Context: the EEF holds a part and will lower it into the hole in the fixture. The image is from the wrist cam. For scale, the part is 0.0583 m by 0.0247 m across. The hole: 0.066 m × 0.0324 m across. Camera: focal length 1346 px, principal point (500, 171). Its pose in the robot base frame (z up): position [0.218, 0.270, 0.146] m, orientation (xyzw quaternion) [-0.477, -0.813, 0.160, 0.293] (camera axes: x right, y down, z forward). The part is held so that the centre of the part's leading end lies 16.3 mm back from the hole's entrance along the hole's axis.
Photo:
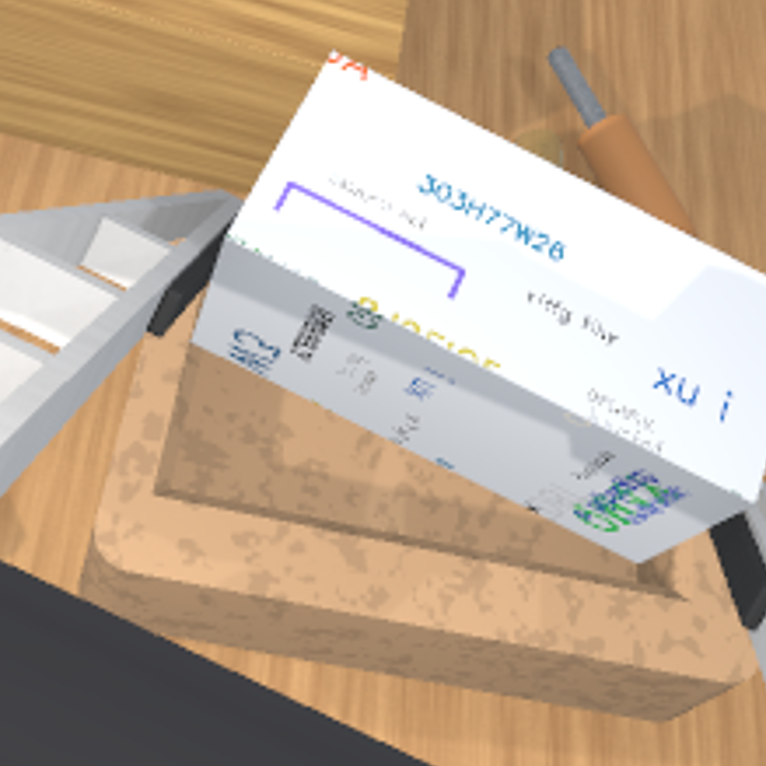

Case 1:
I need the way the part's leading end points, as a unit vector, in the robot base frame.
[-0.11, -0.03, -0.99]
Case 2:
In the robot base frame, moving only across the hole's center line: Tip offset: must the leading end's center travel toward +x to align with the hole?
no
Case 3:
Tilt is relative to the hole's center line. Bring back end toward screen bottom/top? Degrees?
Toward screen top, 7°
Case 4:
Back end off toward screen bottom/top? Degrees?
Toward screen bottom, 7°
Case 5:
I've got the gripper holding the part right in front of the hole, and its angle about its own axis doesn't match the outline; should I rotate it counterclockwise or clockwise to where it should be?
Rotate it 15° counterclockwise.
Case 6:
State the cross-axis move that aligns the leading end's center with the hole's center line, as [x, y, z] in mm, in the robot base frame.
[-2.3, 3.5, 0.0]
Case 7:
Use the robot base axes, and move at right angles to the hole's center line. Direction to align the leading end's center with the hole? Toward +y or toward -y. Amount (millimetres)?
3.5 mm +y
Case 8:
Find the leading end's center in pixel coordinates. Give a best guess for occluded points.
(457, 364)
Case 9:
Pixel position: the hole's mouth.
(449, 417)
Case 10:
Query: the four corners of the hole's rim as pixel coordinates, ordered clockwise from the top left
(226, 253), (679, 363), (679, 584), (172, 482)
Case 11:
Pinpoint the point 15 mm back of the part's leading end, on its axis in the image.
(494, 320)
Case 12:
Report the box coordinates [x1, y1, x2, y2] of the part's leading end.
[190, 175, 696, 564]
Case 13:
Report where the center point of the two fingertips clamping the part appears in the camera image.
(475, 338)
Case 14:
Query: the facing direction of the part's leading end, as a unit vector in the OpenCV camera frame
[-0.30, 0.44, 0.84]
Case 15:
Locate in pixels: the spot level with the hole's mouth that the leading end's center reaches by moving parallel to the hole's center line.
(419, 417)
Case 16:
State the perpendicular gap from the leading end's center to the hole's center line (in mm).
4.1
